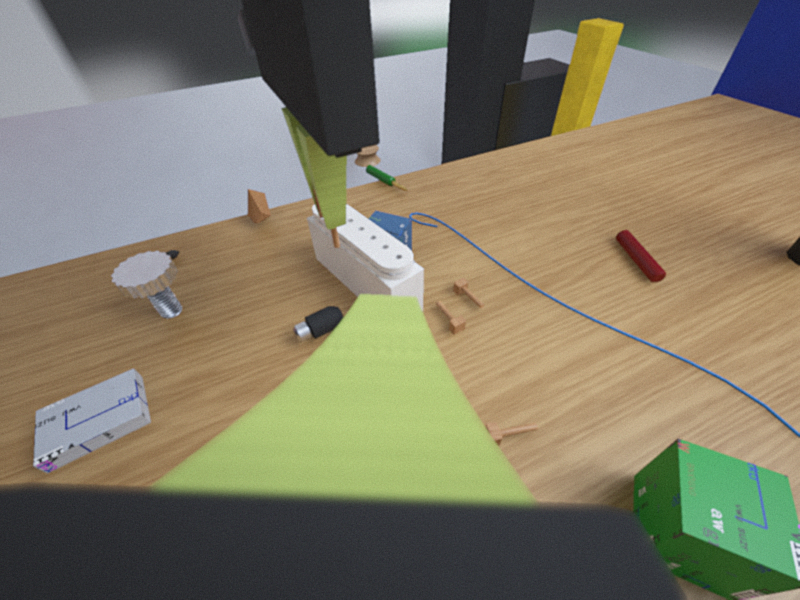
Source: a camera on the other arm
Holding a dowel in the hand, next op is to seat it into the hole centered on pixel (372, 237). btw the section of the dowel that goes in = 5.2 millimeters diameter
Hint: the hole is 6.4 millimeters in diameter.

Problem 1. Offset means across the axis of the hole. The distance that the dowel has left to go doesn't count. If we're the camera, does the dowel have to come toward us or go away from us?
away from us
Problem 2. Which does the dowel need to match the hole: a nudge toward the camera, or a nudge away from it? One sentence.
It needs a nudge away from the camera.
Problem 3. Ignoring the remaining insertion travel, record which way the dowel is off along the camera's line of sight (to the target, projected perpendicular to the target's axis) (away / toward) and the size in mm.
Toward, 21.4 mm
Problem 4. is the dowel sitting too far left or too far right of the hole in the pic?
too far left
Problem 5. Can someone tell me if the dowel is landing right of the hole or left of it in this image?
It's landing left of it.
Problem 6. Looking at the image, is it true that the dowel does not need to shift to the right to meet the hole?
No
